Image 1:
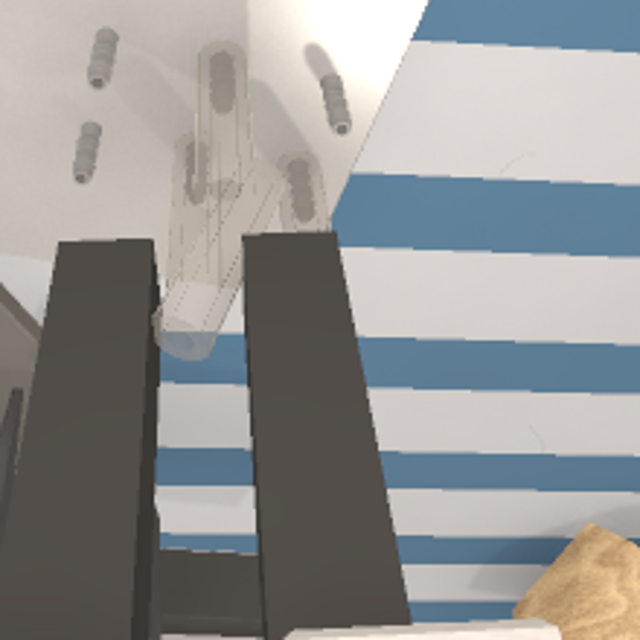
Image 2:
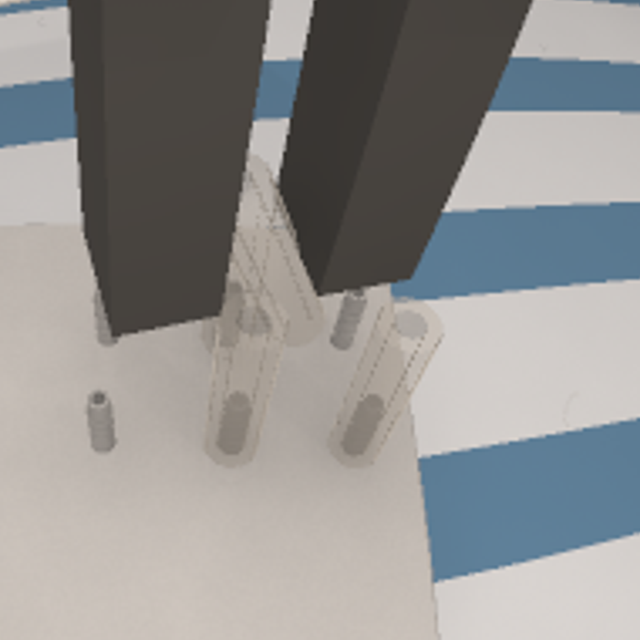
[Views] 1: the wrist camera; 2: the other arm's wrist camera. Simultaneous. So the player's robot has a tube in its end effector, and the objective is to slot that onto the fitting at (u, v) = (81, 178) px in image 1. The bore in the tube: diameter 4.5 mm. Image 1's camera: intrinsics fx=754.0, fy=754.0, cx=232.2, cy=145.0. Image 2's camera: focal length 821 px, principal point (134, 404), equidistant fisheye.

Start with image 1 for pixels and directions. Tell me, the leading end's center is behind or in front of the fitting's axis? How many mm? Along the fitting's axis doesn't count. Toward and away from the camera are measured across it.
In front, 6.6 mm
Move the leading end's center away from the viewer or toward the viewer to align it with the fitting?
Away
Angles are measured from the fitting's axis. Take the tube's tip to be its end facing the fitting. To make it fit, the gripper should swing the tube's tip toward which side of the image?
Left
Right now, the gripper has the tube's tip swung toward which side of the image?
Right
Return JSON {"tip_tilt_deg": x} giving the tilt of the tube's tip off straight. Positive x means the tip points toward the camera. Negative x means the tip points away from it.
{"tip_tilt_deg": 3}
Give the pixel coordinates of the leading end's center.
(260, 179)
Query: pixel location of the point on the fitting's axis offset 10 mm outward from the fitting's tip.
(73, 218)
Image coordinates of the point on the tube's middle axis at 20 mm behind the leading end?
(217, 262)
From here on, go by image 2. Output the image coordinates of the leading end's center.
(296, 320)
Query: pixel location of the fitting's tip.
(98, 399)
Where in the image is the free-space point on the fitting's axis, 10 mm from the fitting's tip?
(94, 362)
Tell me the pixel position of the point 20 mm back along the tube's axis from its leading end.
(264, 249)
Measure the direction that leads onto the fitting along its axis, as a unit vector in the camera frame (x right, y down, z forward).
[0.01, 0.49, 0.87]
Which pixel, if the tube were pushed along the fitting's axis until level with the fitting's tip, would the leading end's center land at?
(291, 339)
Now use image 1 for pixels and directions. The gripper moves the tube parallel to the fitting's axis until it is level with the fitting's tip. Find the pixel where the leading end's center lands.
(259, 160)
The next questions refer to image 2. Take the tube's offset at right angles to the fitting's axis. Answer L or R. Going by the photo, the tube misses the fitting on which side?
R
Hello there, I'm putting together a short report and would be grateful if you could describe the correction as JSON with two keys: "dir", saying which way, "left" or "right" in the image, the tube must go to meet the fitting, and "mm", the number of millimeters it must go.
{"dir": "left", "mm": 28.0}
